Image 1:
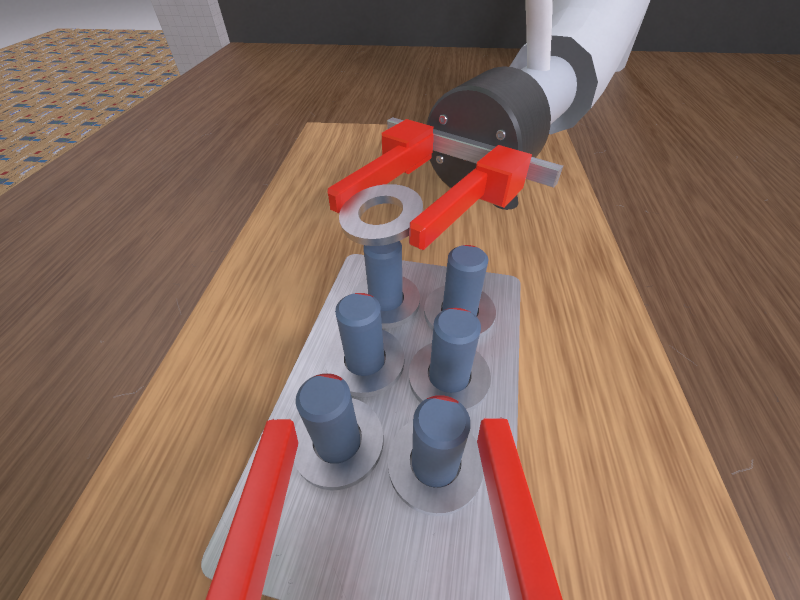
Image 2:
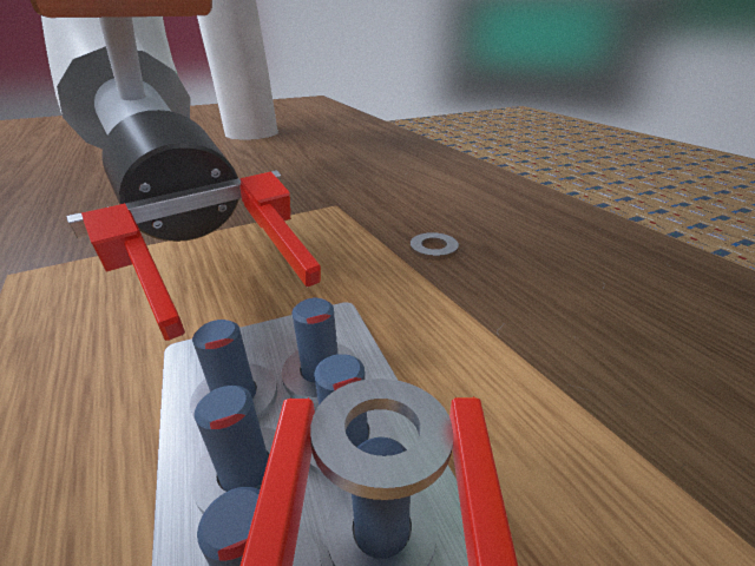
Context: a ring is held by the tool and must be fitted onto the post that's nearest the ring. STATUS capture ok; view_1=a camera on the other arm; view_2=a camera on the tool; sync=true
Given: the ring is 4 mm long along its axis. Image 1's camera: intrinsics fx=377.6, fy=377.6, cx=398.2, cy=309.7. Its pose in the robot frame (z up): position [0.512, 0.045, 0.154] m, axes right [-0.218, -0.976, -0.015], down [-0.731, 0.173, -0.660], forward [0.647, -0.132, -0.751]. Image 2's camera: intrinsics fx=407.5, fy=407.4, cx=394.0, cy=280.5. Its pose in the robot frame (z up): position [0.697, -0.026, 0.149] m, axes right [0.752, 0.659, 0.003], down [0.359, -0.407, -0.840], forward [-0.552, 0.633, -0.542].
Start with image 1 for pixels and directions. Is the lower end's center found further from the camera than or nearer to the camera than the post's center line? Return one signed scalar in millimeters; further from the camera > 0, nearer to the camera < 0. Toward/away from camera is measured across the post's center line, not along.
+1.8

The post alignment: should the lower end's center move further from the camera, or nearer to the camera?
nearer

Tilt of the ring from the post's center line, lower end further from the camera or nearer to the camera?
further

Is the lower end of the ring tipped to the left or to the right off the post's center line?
right

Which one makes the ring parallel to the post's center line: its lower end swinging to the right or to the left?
left

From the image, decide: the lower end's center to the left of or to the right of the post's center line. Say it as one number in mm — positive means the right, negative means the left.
+0.6
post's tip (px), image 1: (382, 243)
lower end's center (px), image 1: (382, 217)
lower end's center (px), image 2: (381, 436)
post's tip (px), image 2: (380, 460)
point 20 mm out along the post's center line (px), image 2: (379, 413)
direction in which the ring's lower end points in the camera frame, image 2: [-0.07, 0.90, 0.43]
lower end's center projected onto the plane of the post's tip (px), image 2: (382, 466)
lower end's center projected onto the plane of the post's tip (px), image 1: (383, 241)

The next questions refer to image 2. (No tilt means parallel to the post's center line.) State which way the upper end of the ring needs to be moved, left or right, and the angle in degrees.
Left, 4.2 degrees

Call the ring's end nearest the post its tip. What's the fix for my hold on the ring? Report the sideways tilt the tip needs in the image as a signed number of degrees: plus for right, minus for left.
4.2°

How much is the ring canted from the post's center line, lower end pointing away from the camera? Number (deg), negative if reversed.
-7.0

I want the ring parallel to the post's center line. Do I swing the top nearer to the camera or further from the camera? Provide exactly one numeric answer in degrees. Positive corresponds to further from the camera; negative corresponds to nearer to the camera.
-7.0
